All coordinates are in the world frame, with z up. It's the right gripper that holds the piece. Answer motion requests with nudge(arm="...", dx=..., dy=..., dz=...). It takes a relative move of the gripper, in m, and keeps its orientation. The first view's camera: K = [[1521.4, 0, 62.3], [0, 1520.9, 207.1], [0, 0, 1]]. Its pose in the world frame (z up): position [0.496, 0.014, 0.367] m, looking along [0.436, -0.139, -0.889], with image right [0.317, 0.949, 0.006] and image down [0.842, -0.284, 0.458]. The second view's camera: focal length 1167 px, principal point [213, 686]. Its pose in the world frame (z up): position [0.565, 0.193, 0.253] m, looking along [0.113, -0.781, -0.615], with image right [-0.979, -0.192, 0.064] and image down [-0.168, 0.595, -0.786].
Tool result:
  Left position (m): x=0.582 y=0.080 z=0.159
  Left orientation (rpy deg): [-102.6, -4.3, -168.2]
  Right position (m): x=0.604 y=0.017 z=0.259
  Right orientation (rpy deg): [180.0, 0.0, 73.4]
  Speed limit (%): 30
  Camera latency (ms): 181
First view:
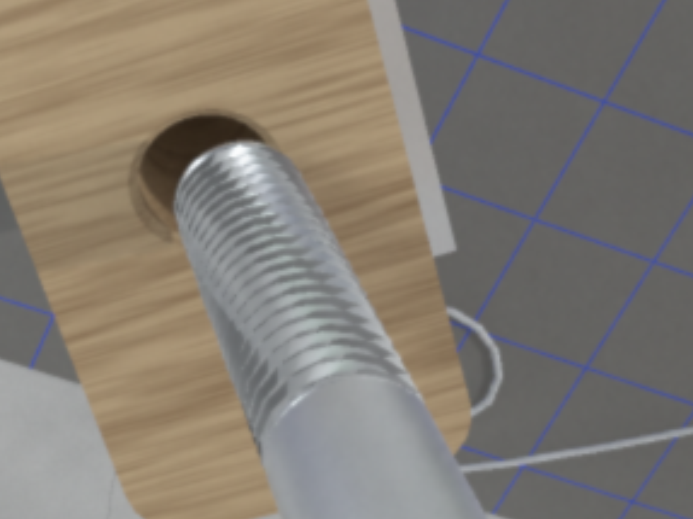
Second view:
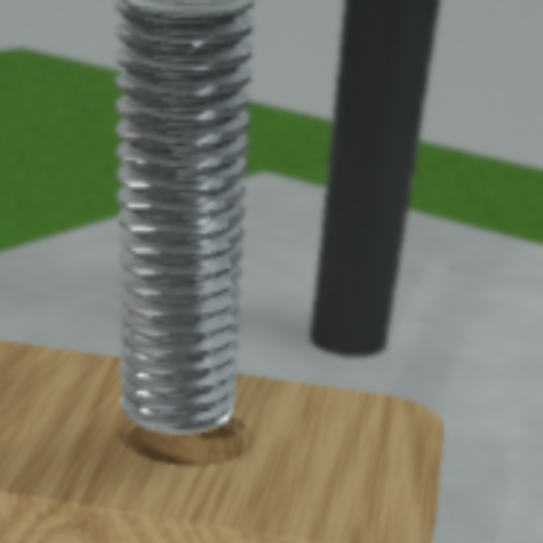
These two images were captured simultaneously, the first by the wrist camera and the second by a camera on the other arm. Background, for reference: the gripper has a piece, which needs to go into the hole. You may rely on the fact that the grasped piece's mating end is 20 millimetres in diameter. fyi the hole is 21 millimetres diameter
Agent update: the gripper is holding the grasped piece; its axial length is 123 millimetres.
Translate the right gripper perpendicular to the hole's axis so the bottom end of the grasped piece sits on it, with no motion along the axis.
nudge(arm="right", dx=-0.001, dy=-0.004, dz=0.000)

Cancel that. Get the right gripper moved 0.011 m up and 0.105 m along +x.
nudge(arm="right", dx=0.105, dy=0.000, dz=0.011)
